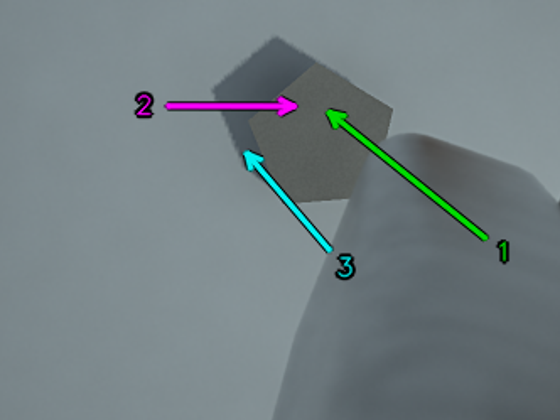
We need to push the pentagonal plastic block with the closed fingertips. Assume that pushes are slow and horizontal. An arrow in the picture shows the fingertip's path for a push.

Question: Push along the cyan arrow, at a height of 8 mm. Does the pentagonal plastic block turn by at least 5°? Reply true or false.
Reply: true
